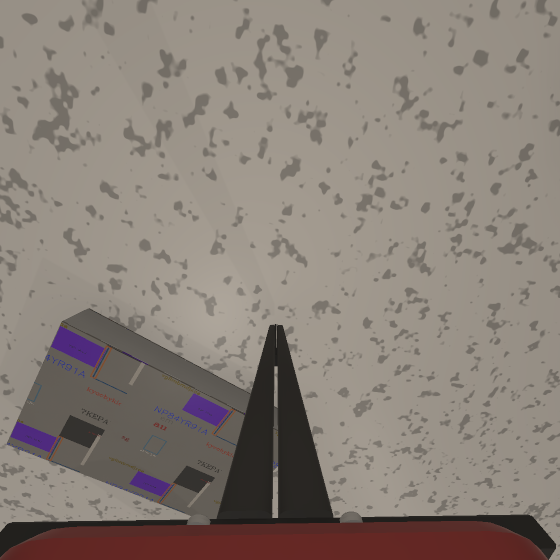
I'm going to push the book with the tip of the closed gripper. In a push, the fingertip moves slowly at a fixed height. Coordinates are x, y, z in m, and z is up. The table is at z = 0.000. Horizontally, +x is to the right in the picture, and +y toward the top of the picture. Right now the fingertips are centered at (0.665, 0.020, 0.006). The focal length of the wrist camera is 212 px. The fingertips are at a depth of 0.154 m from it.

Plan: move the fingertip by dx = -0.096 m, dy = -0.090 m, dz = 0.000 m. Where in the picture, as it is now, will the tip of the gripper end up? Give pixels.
(162, 425)

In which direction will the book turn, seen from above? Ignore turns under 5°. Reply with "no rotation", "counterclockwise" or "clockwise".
no rotation

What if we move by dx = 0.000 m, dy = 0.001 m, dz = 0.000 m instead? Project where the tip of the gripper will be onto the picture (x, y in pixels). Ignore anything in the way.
(276, 328)

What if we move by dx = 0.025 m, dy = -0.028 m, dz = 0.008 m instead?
(310, 368)

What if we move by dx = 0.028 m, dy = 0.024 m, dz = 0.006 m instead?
(318, 301)

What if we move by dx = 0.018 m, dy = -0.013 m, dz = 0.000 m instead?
(300, 344)
